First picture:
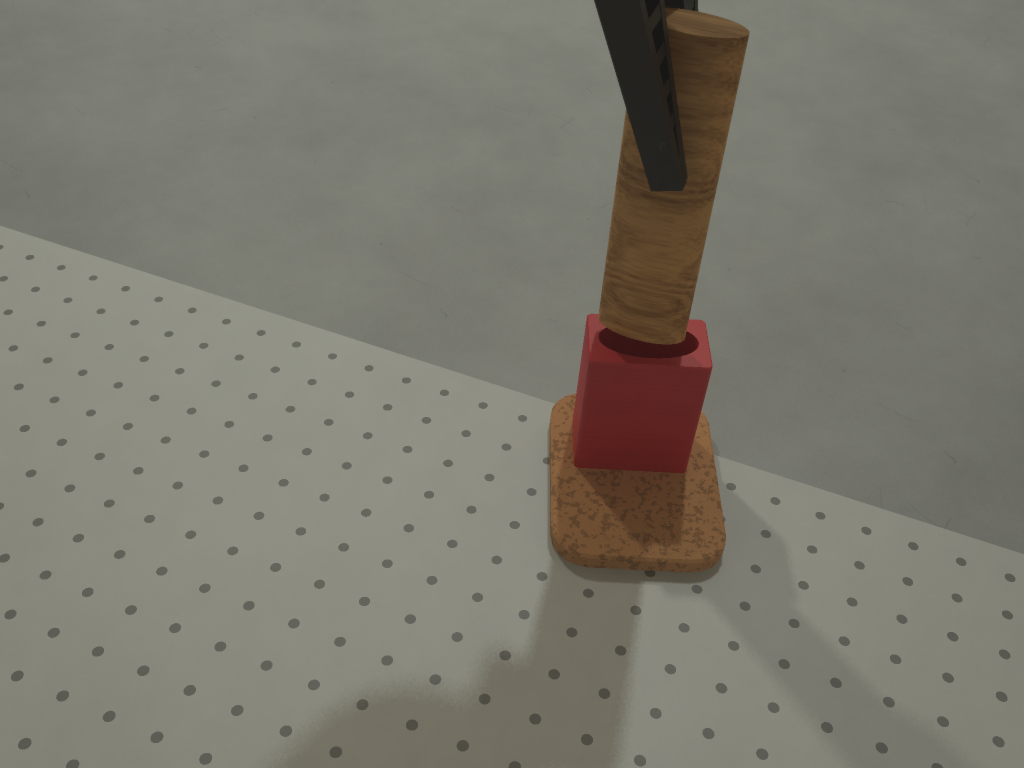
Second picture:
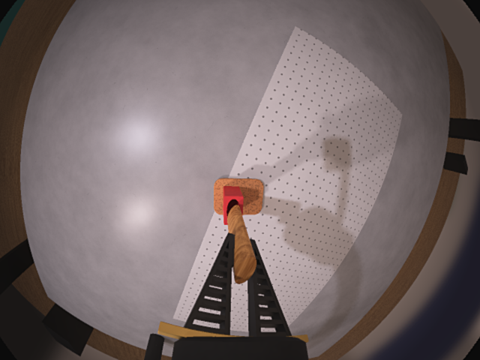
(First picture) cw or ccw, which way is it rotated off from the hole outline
cw
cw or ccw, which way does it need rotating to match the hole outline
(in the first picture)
ccw
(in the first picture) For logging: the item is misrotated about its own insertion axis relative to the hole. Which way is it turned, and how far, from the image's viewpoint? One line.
clockwise 19 degrees
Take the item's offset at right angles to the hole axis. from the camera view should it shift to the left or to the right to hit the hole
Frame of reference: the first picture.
to the right
